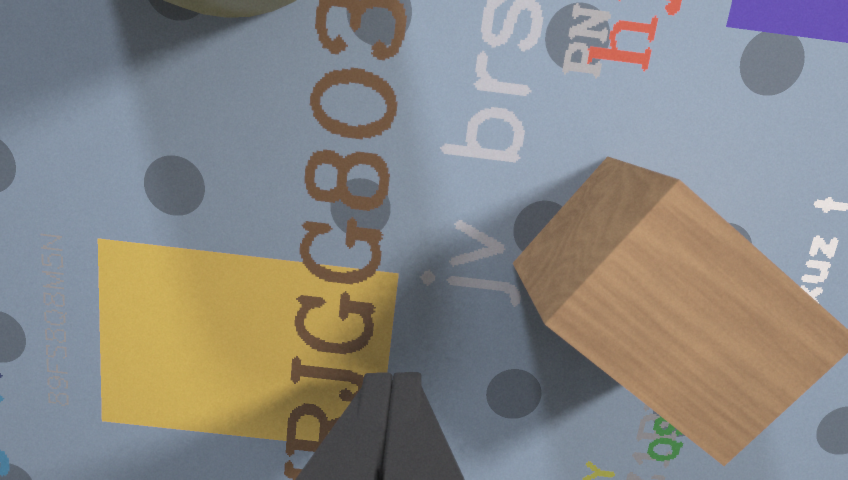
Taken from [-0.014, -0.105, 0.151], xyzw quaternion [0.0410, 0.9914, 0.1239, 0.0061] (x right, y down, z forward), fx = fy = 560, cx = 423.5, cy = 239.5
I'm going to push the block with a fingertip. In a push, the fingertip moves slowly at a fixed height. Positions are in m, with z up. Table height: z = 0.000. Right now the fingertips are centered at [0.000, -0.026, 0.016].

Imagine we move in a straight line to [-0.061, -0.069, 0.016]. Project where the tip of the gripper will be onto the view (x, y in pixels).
[622, 230]

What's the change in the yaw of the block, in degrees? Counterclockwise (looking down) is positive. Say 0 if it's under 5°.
-56

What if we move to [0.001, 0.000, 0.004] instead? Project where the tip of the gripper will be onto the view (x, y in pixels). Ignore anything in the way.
[402, 461]

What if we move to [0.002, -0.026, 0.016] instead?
[390, 403]

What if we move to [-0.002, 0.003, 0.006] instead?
[412, 473]

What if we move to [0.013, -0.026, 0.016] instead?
[348, 406]
